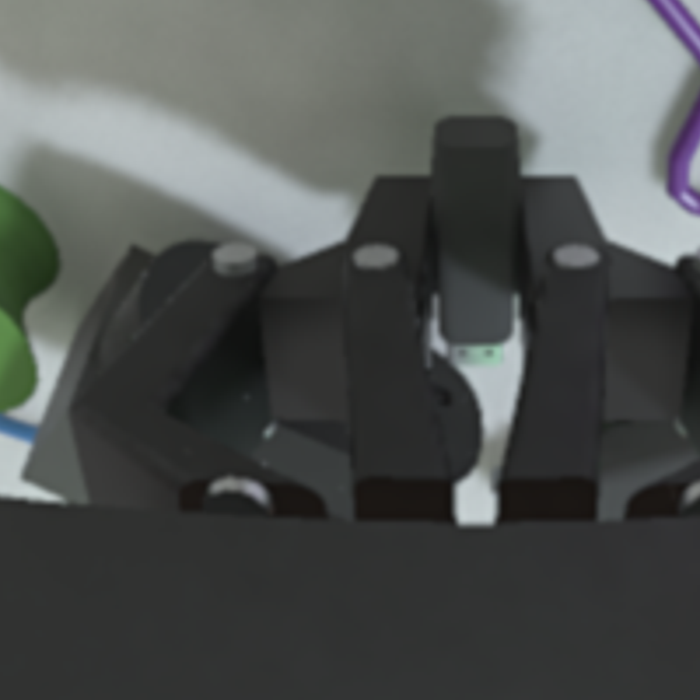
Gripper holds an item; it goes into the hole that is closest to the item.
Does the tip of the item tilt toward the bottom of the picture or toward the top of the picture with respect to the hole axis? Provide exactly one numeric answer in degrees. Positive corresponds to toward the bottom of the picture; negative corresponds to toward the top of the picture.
27

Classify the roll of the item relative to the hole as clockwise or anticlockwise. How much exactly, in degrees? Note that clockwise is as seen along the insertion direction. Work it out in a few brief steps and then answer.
Across its tip, its midline runs from [447, 359] to [504, 359]
Matched to the hole, that would run from [447, 357] to [504, 361]
So it's rolled about 4° anticlockwise
Answer: Anticlockwise, 4°

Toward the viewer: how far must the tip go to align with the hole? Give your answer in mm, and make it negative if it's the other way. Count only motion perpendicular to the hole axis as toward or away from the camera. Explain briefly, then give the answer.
Tip at [475, 359], hole at [428, 389]
Gap along the axis ≈ 10.0 mm
Pushed straight in, it lands at [438, 390]
Its miss has a component of 6.1 px away from the viewer
Scale that way ≈ 4.67 px/mm
Offset = 6.1 / 4.67 = 1.3 mm
Answer: 1.3

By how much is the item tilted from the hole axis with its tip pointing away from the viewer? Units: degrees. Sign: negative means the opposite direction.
23
